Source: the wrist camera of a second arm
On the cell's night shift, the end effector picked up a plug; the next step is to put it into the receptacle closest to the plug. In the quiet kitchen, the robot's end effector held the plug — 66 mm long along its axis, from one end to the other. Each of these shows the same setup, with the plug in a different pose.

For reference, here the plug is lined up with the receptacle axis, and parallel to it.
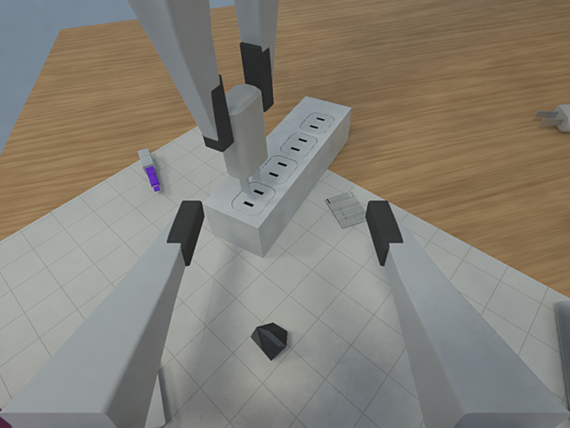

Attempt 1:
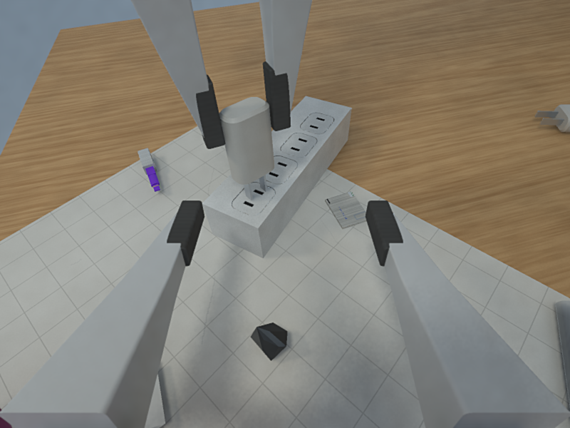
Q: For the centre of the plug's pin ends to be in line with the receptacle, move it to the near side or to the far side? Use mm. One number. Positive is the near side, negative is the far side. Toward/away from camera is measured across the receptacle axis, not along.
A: 3.1
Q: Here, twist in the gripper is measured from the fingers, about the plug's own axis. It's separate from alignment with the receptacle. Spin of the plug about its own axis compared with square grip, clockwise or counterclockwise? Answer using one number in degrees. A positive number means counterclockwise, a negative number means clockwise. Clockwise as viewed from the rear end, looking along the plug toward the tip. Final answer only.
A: 18
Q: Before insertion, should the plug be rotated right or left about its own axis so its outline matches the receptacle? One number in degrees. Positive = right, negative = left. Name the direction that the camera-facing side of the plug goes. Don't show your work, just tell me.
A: 20
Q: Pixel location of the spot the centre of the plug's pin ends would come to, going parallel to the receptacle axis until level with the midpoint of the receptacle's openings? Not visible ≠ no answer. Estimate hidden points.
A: (256, 194)
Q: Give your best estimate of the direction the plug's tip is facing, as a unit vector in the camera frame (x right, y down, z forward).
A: [0.05, 0.69, 0.72]
